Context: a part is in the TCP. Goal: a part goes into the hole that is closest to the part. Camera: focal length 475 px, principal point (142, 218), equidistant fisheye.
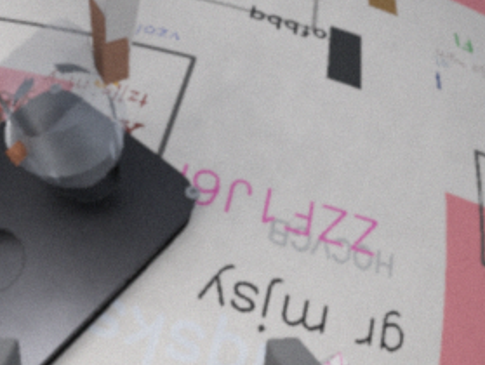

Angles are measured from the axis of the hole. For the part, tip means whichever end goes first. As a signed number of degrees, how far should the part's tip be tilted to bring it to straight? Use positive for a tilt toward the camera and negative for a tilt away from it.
+2°
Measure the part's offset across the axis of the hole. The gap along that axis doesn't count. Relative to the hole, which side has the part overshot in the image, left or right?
Left
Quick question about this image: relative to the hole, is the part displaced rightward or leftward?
It's displaced leftward.
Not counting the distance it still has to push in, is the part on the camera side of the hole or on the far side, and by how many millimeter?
On the camera side, 2.6 mm.
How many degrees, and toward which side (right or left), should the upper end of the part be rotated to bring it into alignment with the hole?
8° to the right
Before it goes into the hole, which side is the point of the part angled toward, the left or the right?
It's angled toward the right.
